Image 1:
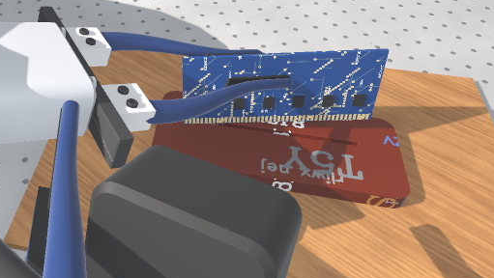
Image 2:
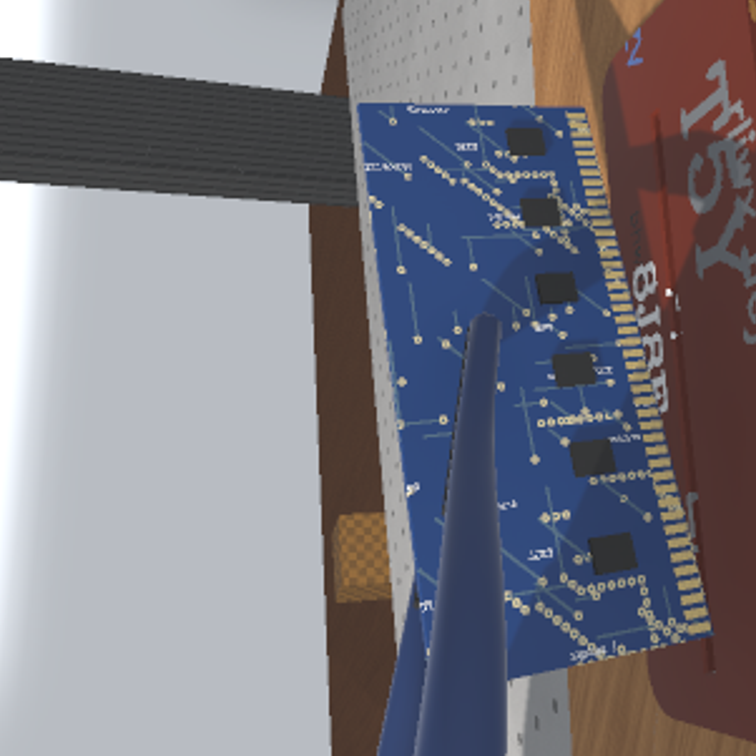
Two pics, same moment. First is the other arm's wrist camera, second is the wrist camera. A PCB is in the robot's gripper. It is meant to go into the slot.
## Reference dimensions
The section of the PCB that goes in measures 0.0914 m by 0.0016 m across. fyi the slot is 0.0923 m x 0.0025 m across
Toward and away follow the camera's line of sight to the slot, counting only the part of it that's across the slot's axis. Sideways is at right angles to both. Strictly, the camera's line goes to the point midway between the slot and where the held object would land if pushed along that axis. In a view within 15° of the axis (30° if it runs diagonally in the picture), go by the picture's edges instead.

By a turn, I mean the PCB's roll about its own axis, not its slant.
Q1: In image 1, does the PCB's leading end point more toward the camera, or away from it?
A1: Away
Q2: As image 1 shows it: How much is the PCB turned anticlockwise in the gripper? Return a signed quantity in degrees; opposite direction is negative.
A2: -27
